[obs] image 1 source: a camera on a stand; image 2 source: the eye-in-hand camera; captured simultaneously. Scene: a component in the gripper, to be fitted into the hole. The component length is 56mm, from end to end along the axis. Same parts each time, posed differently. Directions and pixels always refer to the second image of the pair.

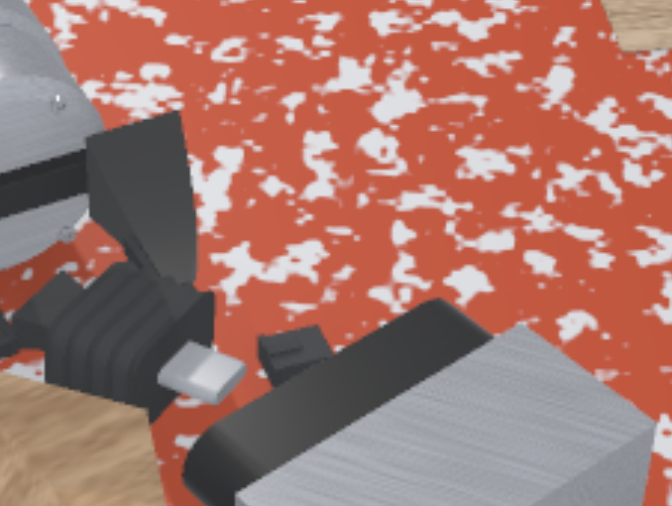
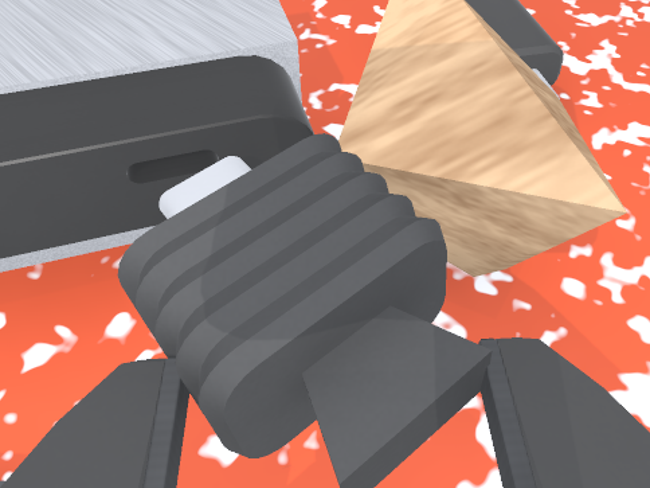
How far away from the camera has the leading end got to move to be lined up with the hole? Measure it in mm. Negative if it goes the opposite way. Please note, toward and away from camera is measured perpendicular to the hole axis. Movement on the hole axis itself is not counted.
4.2

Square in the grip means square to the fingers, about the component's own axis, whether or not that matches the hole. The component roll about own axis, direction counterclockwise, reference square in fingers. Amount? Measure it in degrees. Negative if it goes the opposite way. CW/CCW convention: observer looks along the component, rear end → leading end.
6

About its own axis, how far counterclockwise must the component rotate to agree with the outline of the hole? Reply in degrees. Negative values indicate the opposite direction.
-6
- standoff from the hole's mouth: 10.3 mm

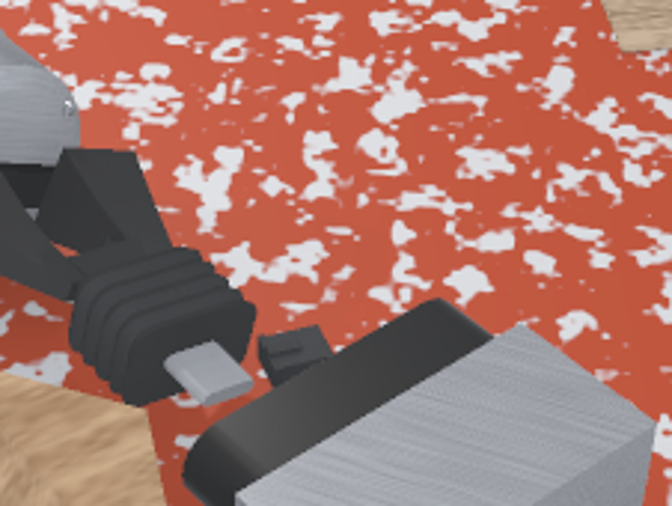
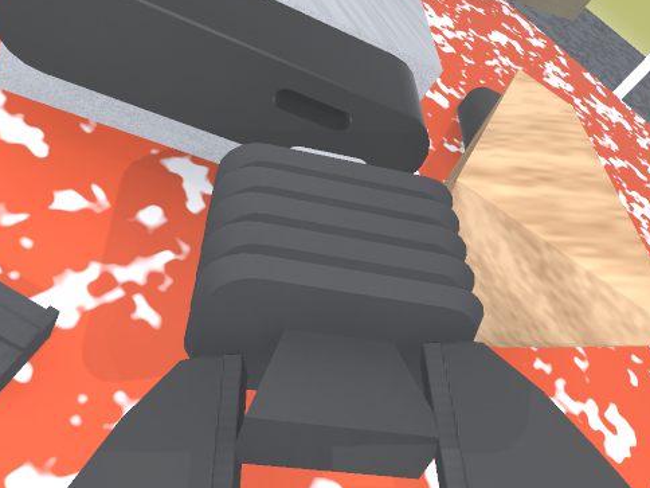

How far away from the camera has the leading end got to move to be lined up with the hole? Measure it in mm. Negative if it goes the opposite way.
-2.8

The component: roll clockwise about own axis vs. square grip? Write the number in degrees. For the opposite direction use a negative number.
17

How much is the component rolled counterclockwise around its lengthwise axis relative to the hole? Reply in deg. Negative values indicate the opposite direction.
12
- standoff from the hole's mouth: 12.4 mm

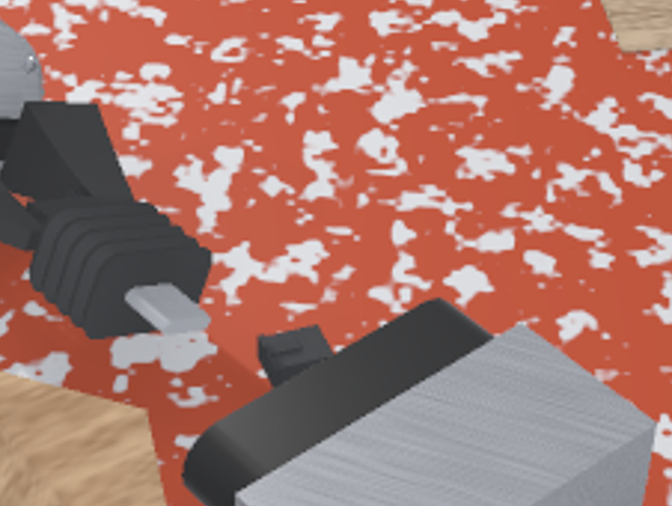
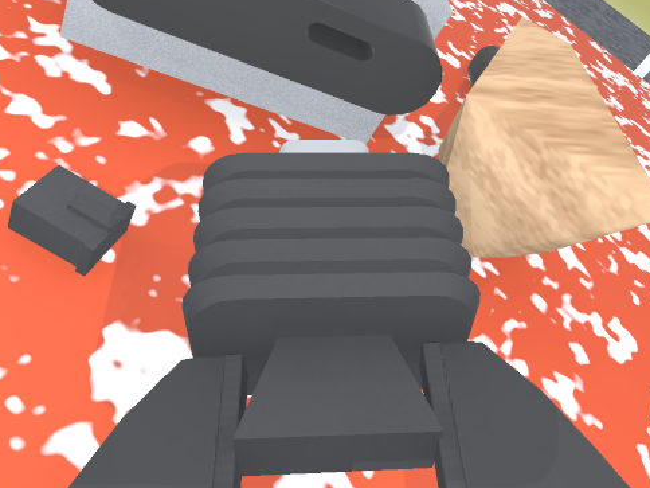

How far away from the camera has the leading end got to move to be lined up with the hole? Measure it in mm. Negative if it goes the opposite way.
0.4

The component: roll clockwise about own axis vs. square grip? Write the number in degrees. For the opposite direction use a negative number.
3

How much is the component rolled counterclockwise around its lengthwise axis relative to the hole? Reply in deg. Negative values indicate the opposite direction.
24
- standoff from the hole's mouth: 38.3 mm

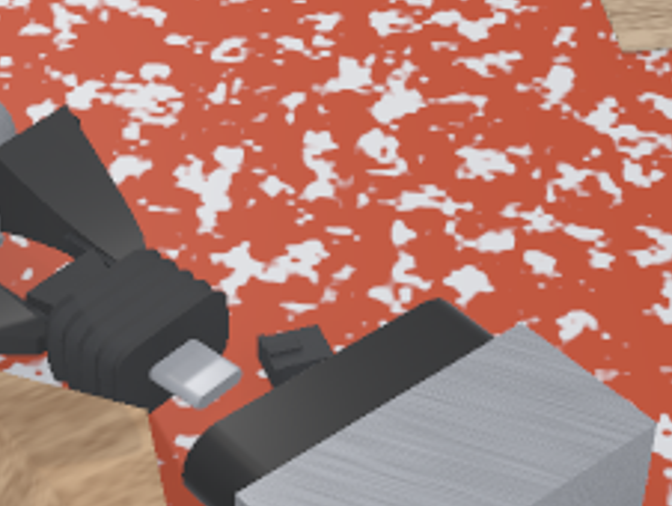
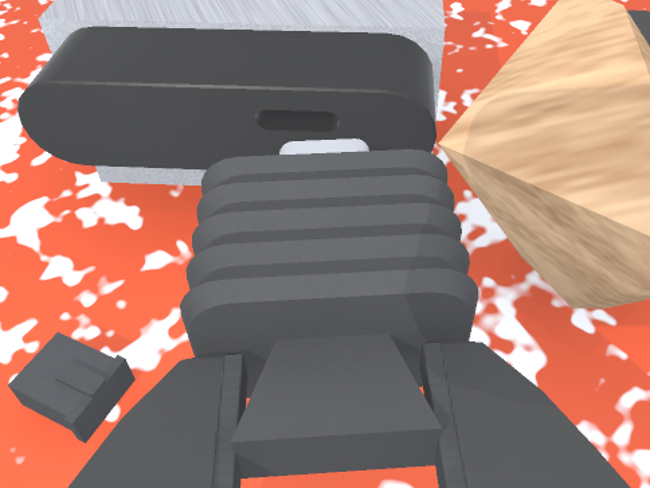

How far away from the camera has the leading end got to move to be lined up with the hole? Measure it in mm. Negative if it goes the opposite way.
3.9

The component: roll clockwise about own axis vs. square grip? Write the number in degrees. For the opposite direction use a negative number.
0

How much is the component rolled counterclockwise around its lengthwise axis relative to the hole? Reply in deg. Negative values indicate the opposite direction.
0
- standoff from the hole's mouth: 11.6 mm

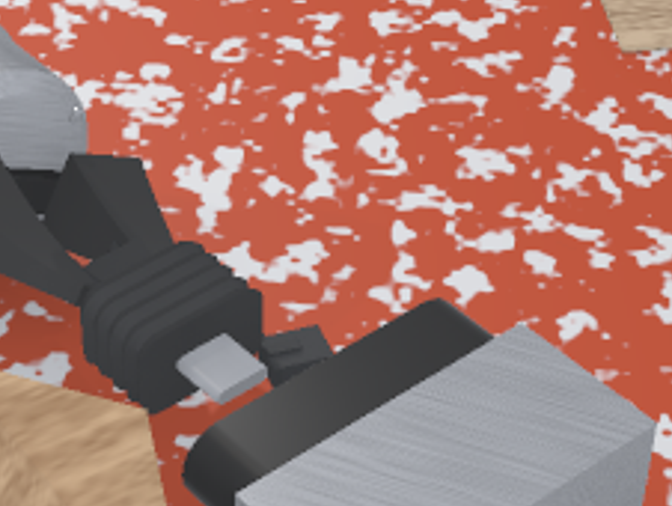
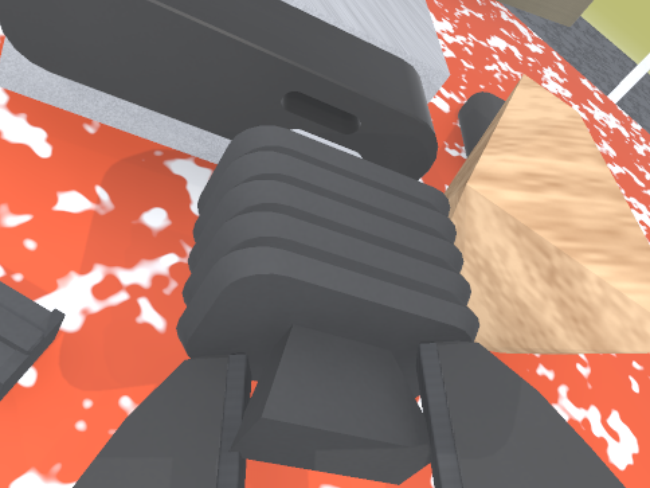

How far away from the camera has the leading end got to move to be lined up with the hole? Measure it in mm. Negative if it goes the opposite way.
0.0

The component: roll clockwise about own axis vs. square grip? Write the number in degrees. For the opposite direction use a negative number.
30

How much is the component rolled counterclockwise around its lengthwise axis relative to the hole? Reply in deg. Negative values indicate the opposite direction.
0
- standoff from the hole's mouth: 11.0 mm

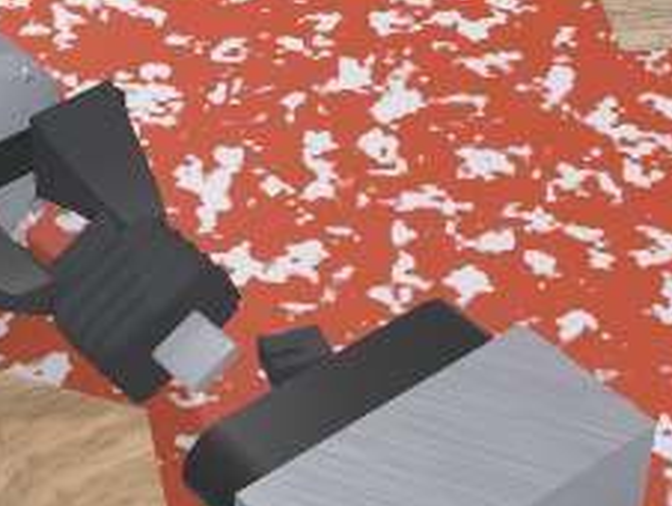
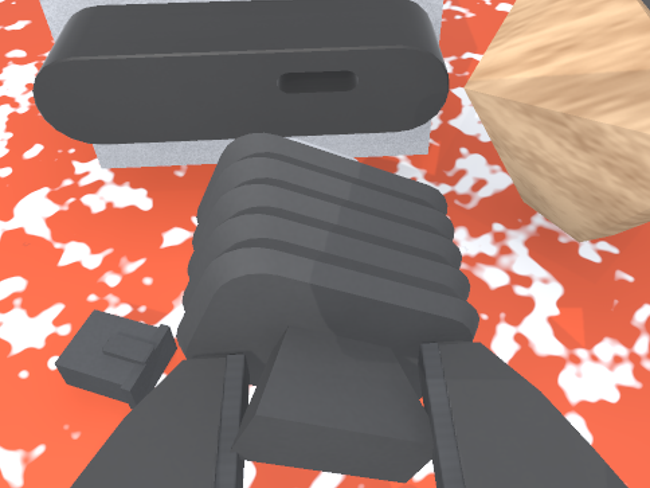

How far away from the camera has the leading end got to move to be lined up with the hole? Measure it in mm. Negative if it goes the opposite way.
-2.3

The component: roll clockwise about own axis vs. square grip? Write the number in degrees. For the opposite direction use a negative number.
26

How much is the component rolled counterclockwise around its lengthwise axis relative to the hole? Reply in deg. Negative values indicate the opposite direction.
-26
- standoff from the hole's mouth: 21.3 mm
